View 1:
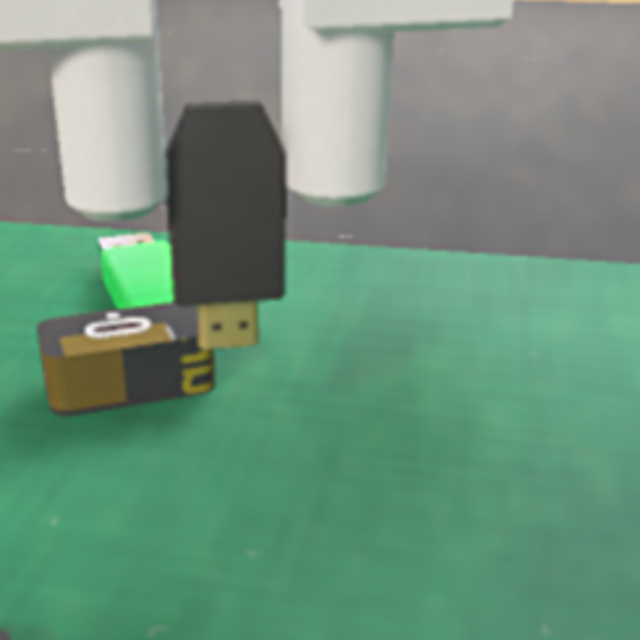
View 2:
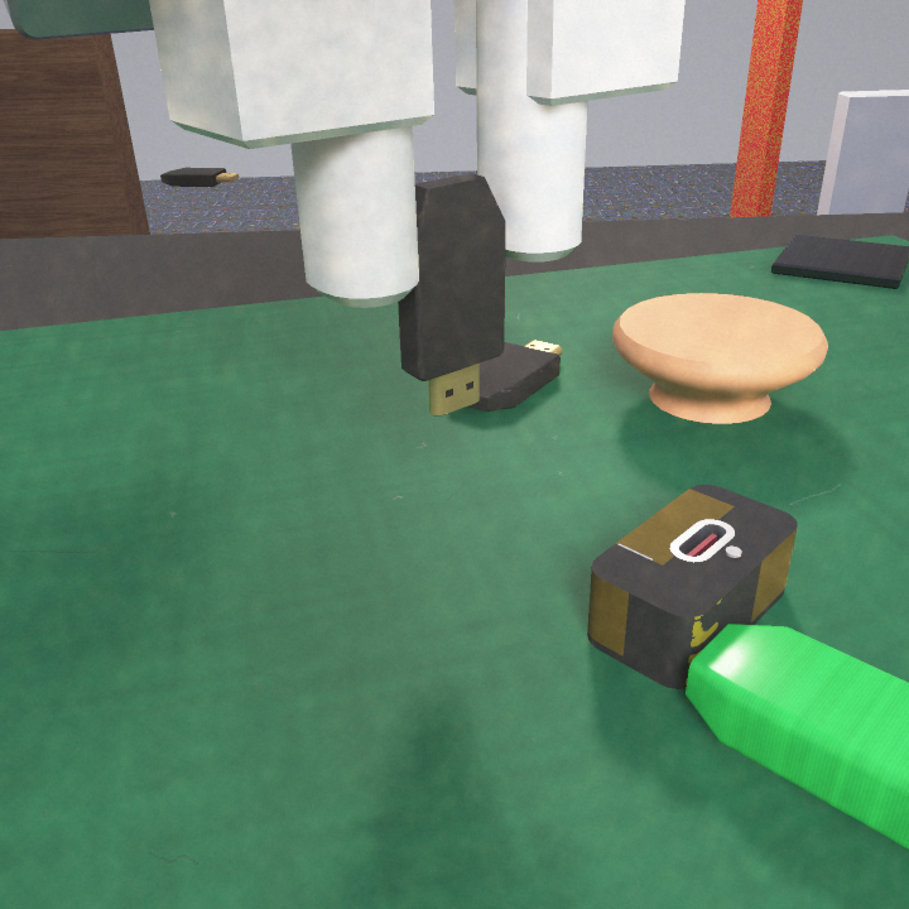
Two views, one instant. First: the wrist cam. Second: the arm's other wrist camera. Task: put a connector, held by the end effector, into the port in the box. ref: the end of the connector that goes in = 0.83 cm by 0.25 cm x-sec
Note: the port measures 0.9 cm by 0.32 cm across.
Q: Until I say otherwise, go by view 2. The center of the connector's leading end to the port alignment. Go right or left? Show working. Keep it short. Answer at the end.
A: Lower end at [454, 407], port at [702, 540]
Gap along the axis ≈ 11.7 mm
Pushed straight in, it lands at [456, 477]
Its miss has a component of 247.9 px left
Scale that way ≈ 7.14 px/mm
Offset = 247.9 / 7.14 = 34.7 mm
Answer: Right
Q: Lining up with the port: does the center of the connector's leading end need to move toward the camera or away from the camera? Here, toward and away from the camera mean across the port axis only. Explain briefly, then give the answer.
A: View 2: lower end at [454, 407], port at [702, 540]
View 1: lower end at [229, 344], port at [117, 327]
Let g be the gap along the axis, d the offset away from view 2's camera, and s the offset to the right in view 2
s ≈ -34.7 mm
In view 2 it looks 13.4 mm out along the axis: 0.83 g + 0.55 d + 0.1 s = 13.4
In view 1 it looks -3.6 mm out along the axis: 0.91 g - 0.29 d + 0.3 s = -3.6
Solving: g = 11.7 mm, d = 13.1 mm
Answer: Toward
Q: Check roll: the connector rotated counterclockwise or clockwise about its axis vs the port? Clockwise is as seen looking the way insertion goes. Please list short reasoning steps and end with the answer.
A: Across its lower end, its midline runs from [431, 415] to [477, 398]
Matched to the port, that would run from [434, 417] to [474, 397]
So it's rolled about 9° clockwise
Answer: Clockwise
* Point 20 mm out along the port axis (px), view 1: [107, 216]
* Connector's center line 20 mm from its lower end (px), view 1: [226, 201]
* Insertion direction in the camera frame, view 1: [0.03, 0.87, 0.49]
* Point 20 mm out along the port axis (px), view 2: [721, 404]
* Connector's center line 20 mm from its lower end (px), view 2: [452, 272]
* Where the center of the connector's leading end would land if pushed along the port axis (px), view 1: [231, 418]
